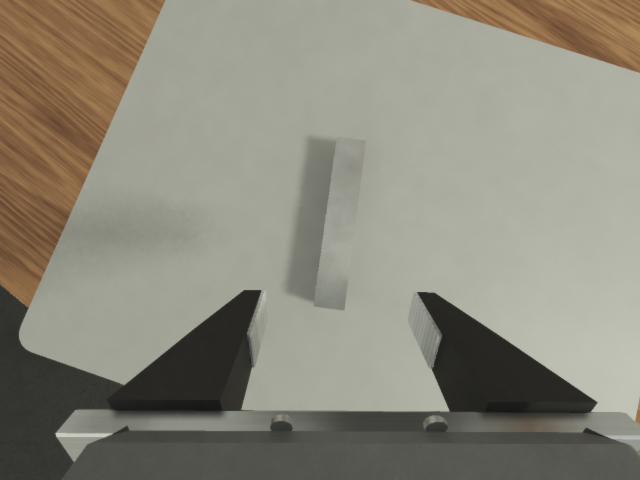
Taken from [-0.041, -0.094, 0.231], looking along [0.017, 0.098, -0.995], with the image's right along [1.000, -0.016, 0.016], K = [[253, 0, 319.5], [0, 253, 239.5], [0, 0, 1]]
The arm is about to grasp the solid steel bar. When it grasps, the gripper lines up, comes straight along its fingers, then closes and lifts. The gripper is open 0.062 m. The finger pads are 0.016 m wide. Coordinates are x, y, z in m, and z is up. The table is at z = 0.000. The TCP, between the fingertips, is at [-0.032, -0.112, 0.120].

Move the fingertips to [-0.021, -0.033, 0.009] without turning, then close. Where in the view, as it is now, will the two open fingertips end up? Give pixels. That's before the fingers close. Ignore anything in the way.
[303, 195] and [372, 197]

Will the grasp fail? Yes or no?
No

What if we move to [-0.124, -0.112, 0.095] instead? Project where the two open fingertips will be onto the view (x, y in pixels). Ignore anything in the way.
[97, 300] and [217, 301]

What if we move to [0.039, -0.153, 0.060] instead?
[392, 353] and [485, 354]

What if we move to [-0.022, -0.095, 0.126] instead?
[286, 265] and [435, 267]

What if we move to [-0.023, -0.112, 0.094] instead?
[293, 296] and [409, 298]
